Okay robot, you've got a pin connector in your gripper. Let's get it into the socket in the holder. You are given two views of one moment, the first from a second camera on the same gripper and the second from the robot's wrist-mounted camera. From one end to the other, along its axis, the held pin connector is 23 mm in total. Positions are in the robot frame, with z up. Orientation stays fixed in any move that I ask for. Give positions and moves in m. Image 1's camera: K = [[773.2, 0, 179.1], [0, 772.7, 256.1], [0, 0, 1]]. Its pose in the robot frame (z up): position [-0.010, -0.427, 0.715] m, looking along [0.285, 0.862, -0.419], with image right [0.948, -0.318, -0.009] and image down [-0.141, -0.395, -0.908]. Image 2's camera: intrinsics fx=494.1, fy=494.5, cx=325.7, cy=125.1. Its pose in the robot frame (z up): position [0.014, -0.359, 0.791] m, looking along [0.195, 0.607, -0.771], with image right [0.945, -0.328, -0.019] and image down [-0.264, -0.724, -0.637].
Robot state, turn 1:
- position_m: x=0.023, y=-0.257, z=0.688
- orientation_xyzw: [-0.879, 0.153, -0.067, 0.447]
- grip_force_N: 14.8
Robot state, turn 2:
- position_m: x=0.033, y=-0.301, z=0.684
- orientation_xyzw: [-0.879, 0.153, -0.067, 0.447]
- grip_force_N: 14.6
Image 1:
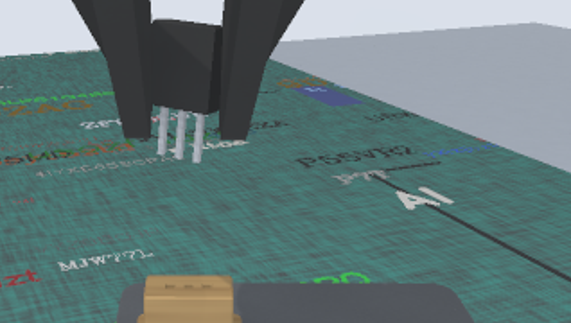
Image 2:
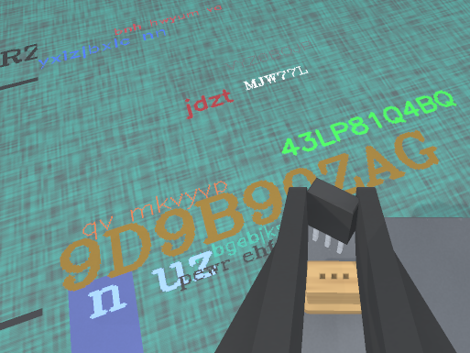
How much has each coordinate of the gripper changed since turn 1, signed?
x=0.010, y=-0.044, z=-0.004

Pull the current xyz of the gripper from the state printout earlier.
x=0.033, y=-0.301, z=0.684

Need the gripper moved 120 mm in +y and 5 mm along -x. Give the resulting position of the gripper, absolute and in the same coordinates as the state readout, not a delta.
x=0.028, y=-0.181, z=0.684

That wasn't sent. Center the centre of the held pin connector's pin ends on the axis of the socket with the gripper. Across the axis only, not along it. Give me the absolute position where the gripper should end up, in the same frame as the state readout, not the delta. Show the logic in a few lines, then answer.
Now at x=0.033, y=-0.301, z=0.684
Move by x=0.002, y=0.002, z=0.000
x: 0.033 + 0.002 = 0.035
y: -0.301 + 0.002 = -0.299
z: 0.684 + 0.000 = 0.684
Final answer: x=0.035, y=-0.299, z=0.684
